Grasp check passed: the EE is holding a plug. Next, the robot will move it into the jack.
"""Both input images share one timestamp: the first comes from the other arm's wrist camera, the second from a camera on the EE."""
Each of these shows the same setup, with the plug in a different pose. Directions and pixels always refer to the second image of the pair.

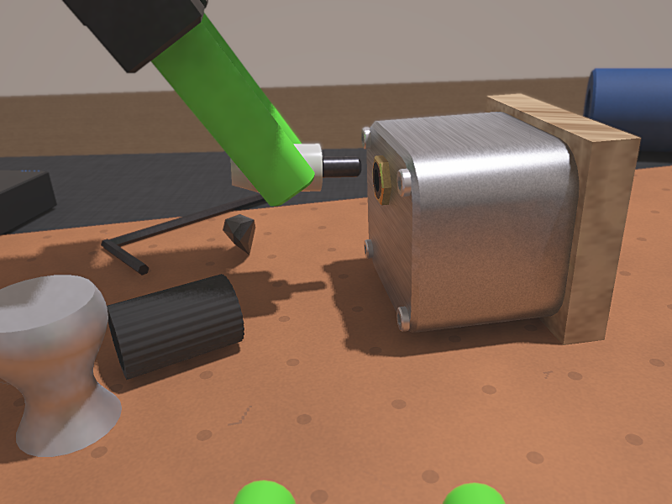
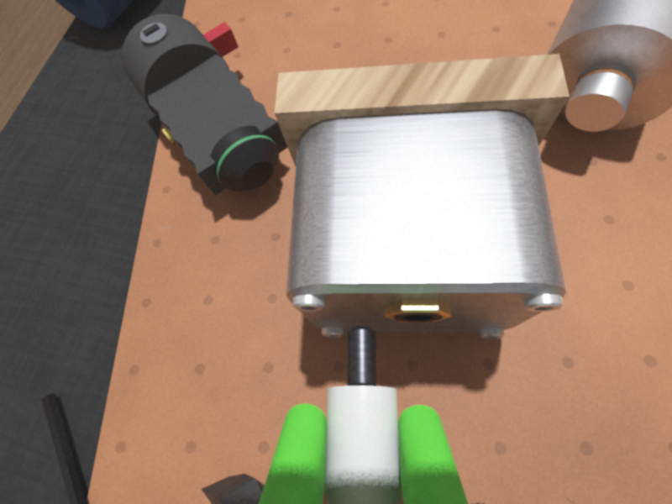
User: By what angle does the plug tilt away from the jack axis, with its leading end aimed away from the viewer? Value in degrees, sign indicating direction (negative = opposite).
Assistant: 4
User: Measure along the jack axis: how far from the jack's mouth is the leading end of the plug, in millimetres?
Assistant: 2.2 mm

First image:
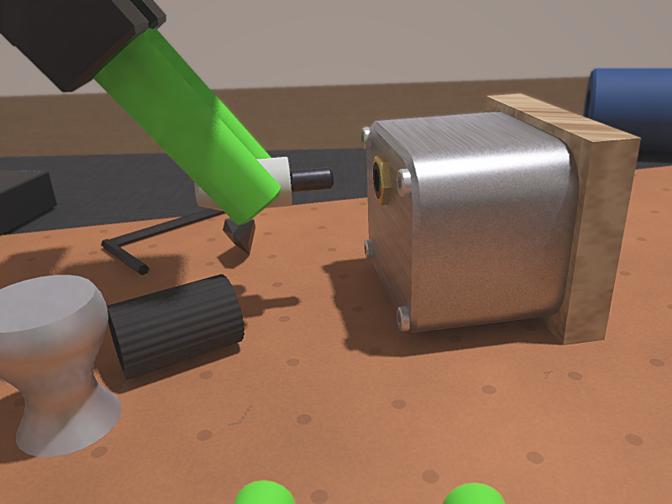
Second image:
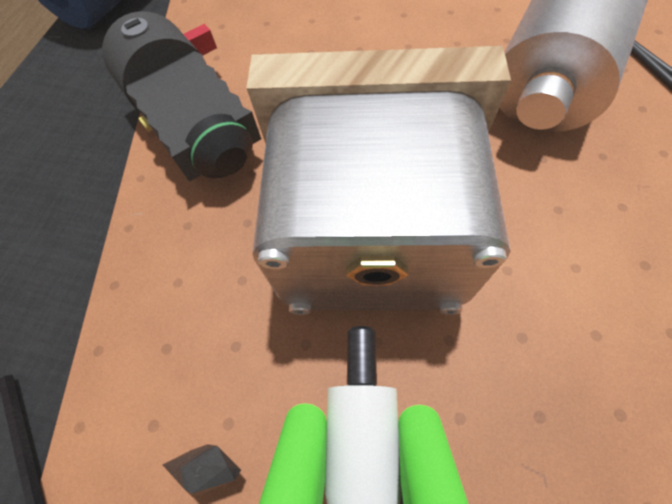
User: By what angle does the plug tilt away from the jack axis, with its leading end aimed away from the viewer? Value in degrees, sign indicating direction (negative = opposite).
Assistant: 0
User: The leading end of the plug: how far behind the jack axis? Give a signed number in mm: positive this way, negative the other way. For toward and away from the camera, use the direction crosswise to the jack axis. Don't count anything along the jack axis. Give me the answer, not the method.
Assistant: -0.8
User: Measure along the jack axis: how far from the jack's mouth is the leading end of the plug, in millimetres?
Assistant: 10.8 mm

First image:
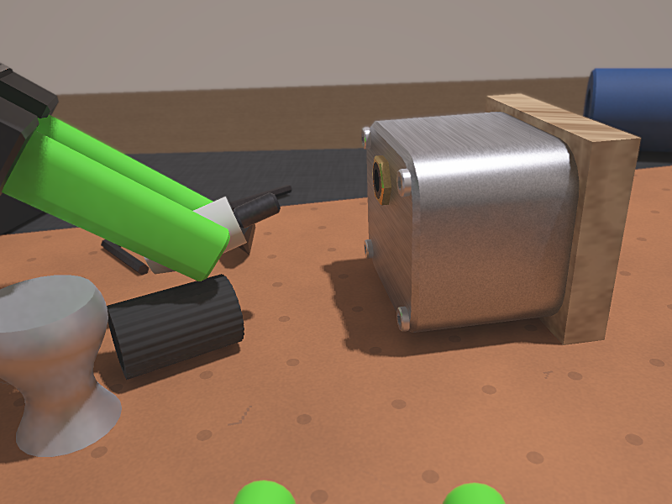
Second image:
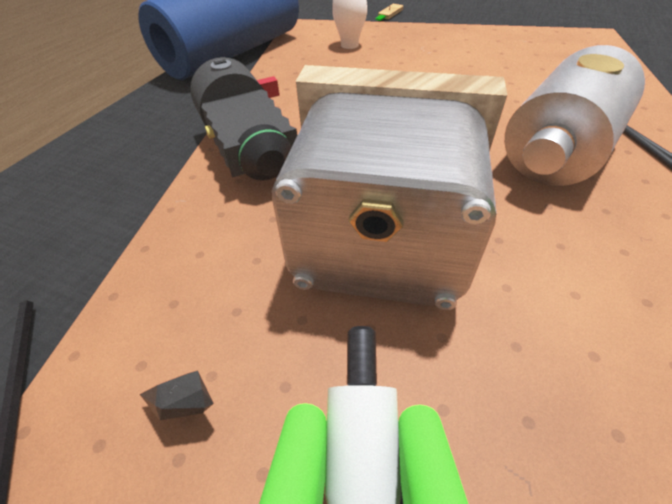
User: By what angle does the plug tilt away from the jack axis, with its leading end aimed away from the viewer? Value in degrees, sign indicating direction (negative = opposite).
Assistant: -16
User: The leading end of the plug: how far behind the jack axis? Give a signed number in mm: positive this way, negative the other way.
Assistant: 2.8
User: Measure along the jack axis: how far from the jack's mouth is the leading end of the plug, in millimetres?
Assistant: 25.3 mm

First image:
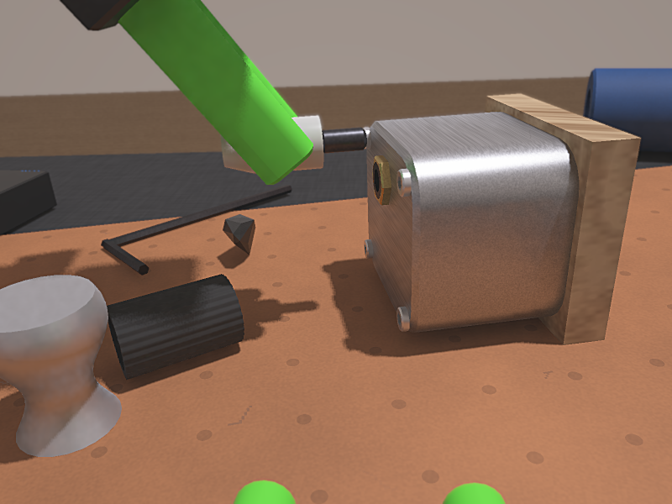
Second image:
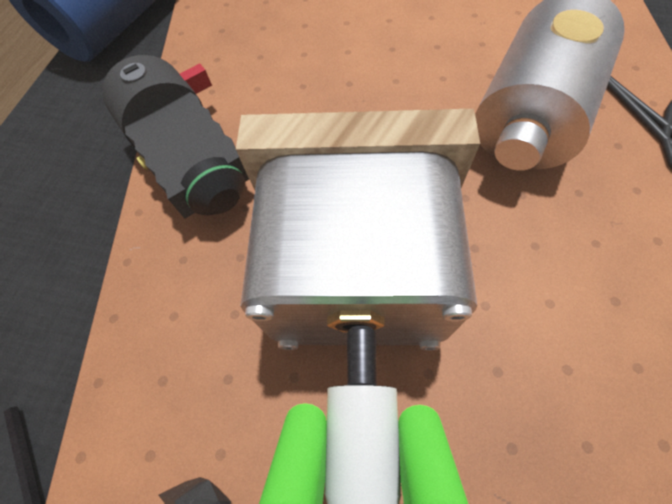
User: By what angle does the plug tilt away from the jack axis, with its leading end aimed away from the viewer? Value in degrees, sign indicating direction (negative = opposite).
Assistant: 0
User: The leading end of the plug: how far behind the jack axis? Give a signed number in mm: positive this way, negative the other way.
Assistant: -11.3
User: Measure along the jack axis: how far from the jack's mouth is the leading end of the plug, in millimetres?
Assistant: 2.9 mm
